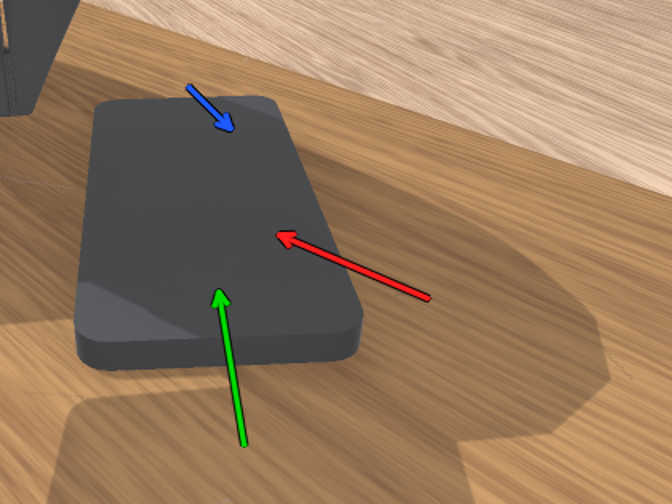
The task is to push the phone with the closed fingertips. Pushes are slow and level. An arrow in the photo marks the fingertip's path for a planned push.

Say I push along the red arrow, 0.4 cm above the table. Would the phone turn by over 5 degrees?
Yes
